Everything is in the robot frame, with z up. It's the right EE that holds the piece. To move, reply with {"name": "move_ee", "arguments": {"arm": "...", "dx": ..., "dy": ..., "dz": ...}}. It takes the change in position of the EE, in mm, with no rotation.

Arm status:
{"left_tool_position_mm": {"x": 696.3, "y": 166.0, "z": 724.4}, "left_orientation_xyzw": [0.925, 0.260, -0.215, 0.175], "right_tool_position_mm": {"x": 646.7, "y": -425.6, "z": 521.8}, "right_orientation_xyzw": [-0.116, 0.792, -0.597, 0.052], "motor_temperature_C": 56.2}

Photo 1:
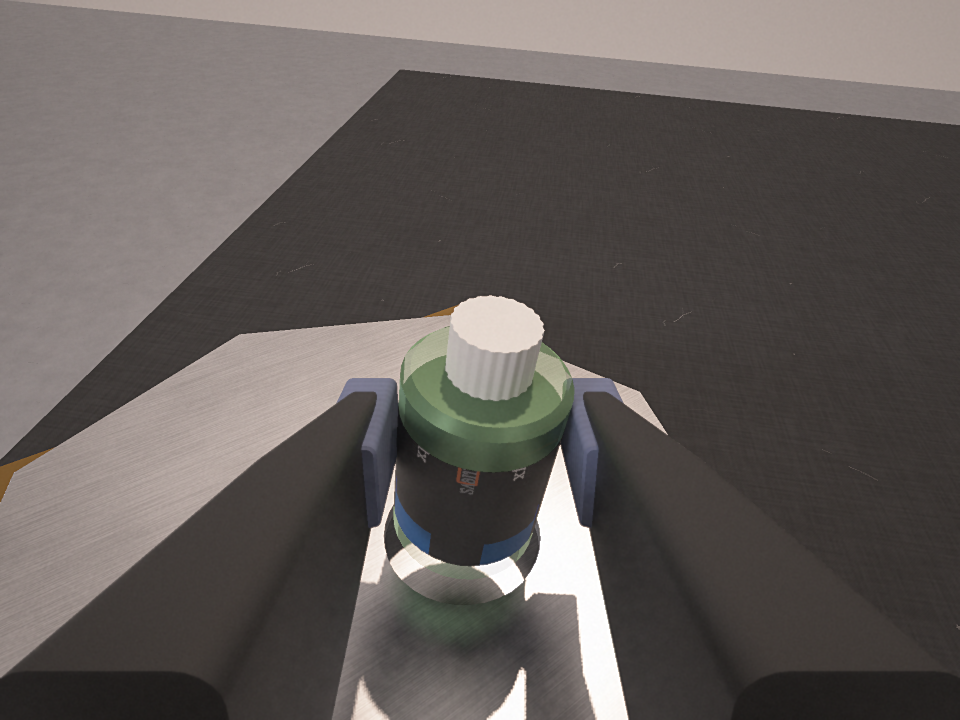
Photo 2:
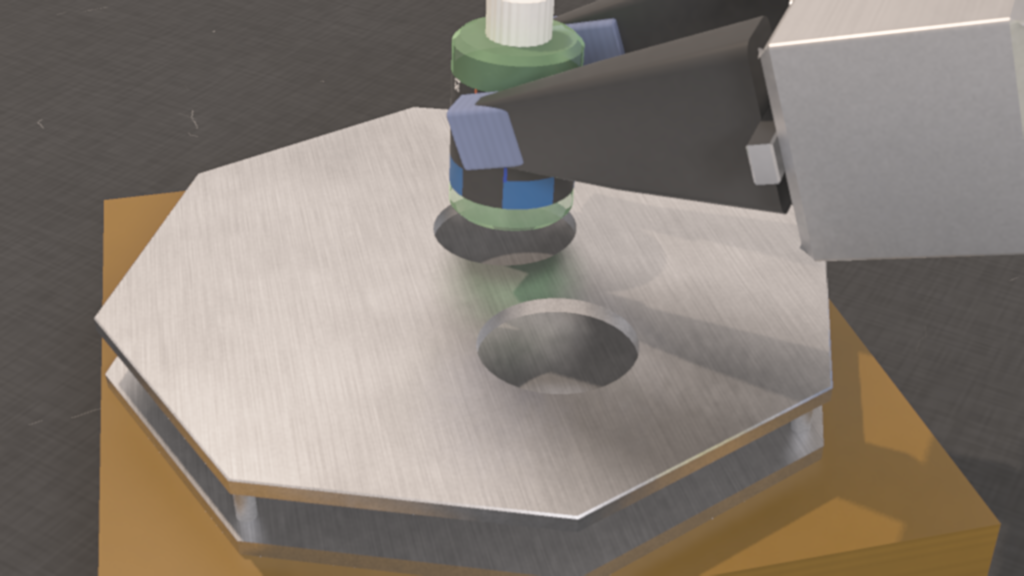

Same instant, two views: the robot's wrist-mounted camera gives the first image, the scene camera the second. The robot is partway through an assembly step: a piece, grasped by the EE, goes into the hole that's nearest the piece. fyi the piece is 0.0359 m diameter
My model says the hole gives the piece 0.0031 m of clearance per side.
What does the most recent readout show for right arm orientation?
[-0.116, 0.792, -0.597, 0.052]
